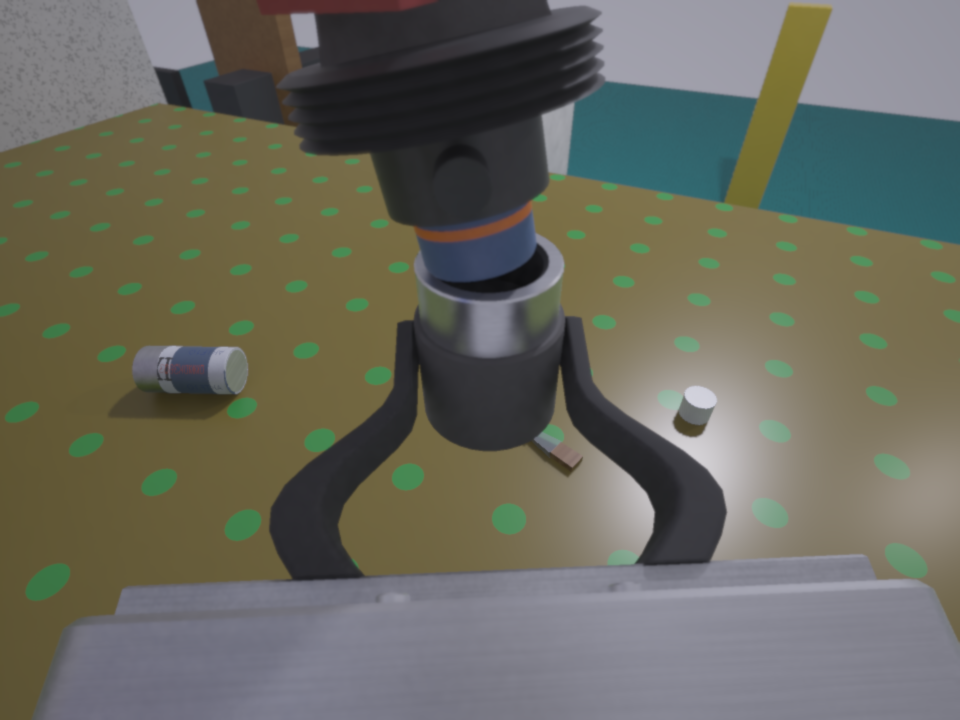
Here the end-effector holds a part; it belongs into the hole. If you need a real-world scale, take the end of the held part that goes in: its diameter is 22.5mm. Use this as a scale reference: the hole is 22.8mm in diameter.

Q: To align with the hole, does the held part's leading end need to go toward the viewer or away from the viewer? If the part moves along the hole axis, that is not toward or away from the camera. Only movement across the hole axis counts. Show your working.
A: Tip at [480, 255], hole at [488, 259]
Gap along the axis ≈ 2.4 mm
Pushed straight in, it lands at [481, 266]
Its miss has a component of 6.9 px toward the viewer
Scale that way ≈ 2.59 px/mm
Offset = 6.9 / 2.59 = 2.7 mm
So: away
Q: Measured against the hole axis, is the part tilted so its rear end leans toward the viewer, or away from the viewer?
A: away
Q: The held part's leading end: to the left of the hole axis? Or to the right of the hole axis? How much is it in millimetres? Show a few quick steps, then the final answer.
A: Tip at [480, 255], hole at [488, 259]
Gap along the axis ≈ 2.4 mm
Pushed straight in, it lands at [481, 266]
Its miss has a component of 7.9 px to the left
Scale that way ≈ 4.92 px/mm
Offset = 7.9 / 4.92 = 1.6 mm
So: 1.6 mm left
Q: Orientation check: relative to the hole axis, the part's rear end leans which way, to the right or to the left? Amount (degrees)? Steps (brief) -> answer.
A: Tip at [480, 255]
30 mm back along its center line: [445, 89]
If it were straight, that would be at [477, 90]
The difference has a component of 32.7 px to the left
At about 6.16 px/mm, that's 32.7 / 6.16 = 5.3 mm
Its rear end leans asin(5.3 / 30) = 10° that way, so its tip points to the right
So: 10° left
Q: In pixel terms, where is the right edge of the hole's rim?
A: [544, 258]
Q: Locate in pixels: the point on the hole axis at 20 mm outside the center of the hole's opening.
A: [488, 161]
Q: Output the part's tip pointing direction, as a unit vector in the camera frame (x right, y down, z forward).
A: [0.19, 0.80, 0.57]
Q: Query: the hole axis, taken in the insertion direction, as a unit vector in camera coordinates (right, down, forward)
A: [0.01, 0.75, 0.66]
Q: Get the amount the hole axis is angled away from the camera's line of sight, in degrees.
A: 59
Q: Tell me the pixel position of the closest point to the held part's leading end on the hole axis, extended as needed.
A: [488, 248]
